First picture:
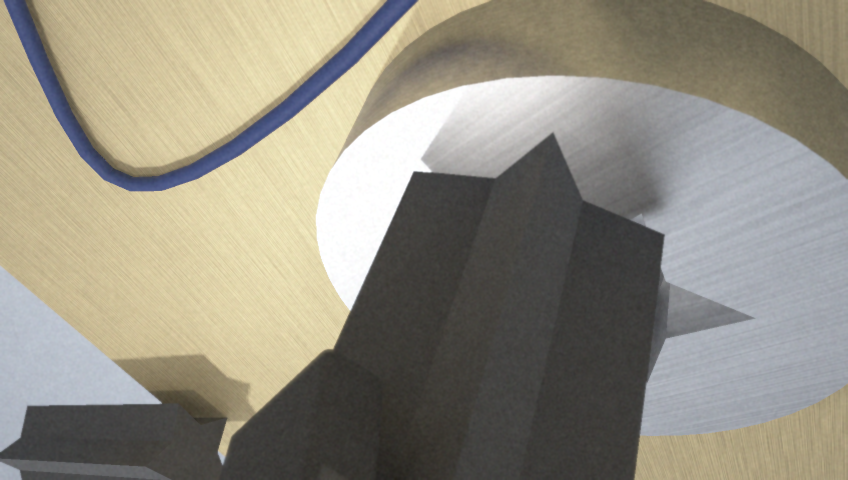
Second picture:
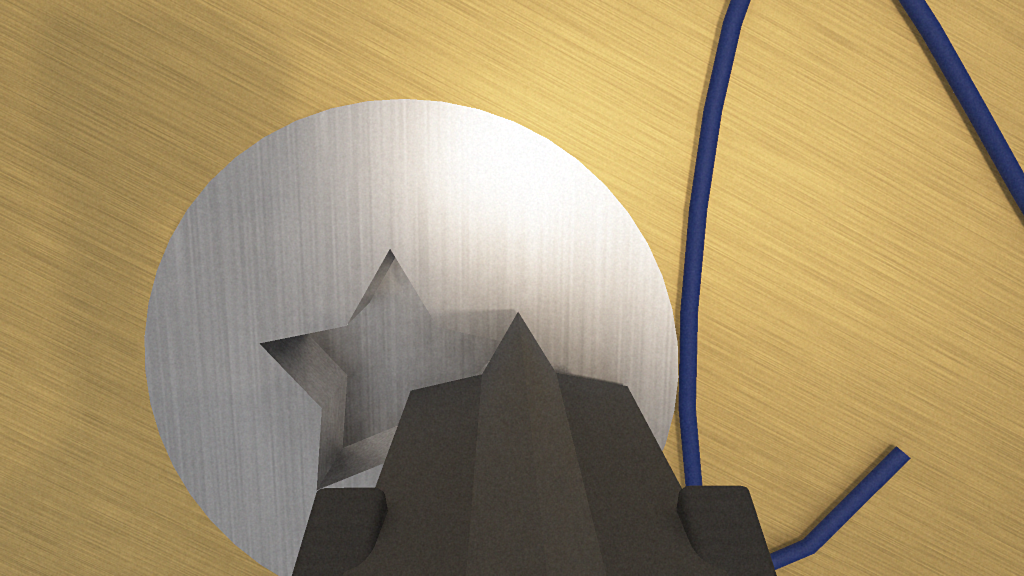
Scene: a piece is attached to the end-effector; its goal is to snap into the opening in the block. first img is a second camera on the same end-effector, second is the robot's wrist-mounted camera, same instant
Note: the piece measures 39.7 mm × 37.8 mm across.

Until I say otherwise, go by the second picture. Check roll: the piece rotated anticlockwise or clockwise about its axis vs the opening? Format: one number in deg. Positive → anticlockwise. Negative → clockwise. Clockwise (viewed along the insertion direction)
1
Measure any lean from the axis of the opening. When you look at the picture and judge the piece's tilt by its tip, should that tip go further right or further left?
The tip should go further right.
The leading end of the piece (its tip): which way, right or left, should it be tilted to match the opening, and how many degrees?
Right, 2°
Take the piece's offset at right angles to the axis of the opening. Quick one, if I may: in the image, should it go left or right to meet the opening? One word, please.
left
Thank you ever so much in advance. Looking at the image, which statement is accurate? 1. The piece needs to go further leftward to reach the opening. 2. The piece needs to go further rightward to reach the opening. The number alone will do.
1
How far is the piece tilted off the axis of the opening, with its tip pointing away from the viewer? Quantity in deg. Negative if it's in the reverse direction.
1
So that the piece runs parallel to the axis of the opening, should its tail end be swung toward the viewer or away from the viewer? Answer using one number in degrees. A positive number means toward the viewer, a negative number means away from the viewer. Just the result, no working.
-1
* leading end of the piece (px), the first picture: [529, 228]
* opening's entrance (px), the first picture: [598, 306]
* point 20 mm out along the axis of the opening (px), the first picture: [583, 404]
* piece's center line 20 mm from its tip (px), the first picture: [500, 328]
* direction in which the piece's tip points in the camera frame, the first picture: [0.29, -0.73, 0.62]
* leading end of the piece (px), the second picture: [519, 421]
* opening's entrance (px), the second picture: [393, 386]
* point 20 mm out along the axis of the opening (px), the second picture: [371, 426]
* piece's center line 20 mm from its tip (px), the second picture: [523, 467]
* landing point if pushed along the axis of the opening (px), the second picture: [519, 417]
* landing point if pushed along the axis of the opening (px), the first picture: [531, 219]
